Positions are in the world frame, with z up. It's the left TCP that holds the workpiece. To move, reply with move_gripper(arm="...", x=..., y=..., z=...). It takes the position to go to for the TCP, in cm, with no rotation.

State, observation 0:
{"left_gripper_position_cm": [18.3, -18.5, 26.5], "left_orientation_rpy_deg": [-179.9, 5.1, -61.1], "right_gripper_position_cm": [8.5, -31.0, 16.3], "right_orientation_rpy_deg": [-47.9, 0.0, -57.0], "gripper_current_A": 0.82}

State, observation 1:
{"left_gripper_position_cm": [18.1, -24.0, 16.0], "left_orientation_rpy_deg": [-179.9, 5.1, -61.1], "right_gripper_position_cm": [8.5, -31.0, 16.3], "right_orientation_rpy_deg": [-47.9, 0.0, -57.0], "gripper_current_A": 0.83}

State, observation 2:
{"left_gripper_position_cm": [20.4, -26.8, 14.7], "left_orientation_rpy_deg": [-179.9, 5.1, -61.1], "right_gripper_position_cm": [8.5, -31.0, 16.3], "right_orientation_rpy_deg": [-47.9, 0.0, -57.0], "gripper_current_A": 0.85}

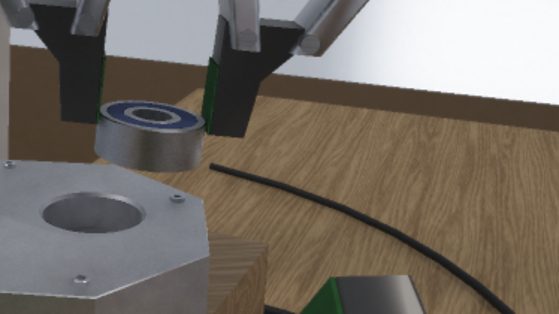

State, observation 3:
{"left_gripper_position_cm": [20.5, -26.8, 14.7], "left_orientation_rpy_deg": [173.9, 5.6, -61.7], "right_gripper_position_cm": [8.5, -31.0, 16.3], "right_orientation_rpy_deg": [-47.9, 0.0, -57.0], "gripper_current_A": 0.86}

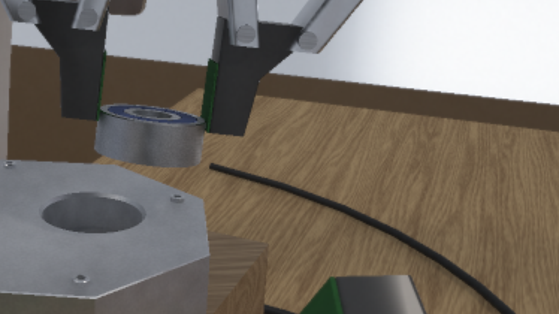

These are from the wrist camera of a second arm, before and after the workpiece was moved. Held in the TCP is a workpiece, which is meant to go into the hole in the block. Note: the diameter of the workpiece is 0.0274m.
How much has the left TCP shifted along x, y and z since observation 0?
[2.2, -8.3, -11.8]
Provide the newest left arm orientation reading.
[173.9, 5.6, -61.7]
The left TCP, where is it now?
[20.5, -26.8, 14.7]
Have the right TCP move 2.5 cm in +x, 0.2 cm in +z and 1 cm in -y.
move_gripper(arm="right", x=11.0, y=-32.0, z=16.5)
